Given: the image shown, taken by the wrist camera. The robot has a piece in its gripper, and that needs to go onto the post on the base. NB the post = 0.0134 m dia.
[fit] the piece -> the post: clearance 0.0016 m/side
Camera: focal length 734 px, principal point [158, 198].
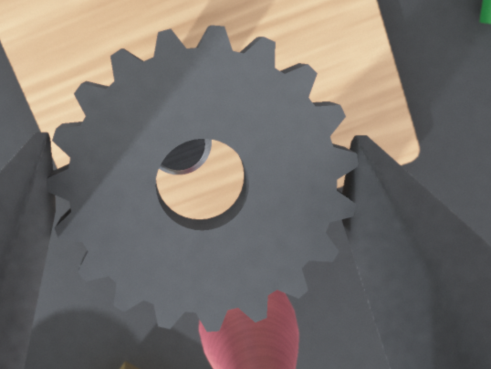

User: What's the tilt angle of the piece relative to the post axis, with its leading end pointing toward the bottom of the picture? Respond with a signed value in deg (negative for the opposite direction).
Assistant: 6
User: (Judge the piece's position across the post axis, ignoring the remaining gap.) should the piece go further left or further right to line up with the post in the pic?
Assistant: further left
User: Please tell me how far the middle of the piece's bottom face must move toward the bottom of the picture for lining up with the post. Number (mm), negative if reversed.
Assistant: -3.9
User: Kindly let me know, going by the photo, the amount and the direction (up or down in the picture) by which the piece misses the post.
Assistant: Down, 3.9 mm
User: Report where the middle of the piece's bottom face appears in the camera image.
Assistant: [199, 176]
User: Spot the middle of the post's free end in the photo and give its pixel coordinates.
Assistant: [178, 144]
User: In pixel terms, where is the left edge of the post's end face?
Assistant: [152, 144]
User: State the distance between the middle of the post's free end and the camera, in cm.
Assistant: 14.7 cm
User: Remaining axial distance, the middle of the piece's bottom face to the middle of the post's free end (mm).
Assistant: Unclear when looking along the axis: roughly 1 to 16 mm. A side view would settle it.
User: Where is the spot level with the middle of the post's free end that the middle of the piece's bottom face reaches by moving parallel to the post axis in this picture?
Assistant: [197, 163]
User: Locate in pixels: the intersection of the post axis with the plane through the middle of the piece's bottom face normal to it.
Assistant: [179, 156]
